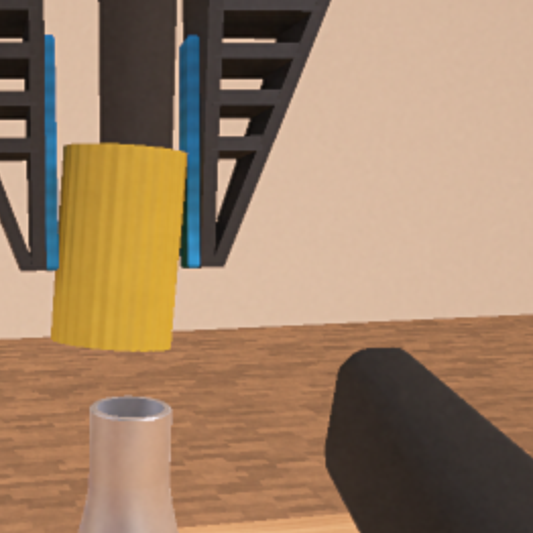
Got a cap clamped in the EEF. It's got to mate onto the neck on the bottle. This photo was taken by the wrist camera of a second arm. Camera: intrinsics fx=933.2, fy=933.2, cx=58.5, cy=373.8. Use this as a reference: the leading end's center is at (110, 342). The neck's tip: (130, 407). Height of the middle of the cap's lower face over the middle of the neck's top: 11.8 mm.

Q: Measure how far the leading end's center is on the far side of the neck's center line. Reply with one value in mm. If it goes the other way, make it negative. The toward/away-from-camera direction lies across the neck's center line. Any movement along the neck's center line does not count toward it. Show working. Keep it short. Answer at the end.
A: Leading end at (110, 342), neck at (130, 407)
Gap along the axis ≈ 11.8 mm
Pushed straight on, it lands at (109, 414)
Its miss has a component of 7.1 px nearer to the camera
Scale that way ≈ 1.8 px/mm
Offset = 7.1 / 1.8 = 3.9 mm
Final answer: -3.9

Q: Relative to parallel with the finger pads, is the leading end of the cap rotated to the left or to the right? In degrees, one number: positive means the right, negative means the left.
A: -5

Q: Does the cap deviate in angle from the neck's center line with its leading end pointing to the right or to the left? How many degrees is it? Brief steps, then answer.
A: Leading end at (110, 342)
20 mm back along its center line: (120, 215)
If it were straight, that would be at (111, 215)
The difference has a component of 8.5 px to the right
At about 6.48 px/mm, that's 8.5 / 6.48 = 1.3 mm
Its tail end leans asin(1.3 / 20) = 4° that way, so its leading end points to the left
Final answer: 4° left

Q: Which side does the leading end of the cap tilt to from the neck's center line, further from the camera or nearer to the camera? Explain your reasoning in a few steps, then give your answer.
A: If it were straight, the cap would be seen about 77° from end-on
It's seen about 83° from end-on
Its tail end leans 83 - 77 = 6° further from the camera, so its leading end points nearer to the camera
Final answer: Nearer

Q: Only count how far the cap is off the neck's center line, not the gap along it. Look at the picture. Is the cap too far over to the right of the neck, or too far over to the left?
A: left

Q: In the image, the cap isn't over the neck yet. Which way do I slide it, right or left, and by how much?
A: Right, 3.4 mm

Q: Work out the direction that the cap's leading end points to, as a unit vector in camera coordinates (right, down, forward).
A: [-0.07, 0.99, 0.15]

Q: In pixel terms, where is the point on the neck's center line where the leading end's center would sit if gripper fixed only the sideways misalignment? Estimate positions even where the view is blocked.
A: (131, 337)
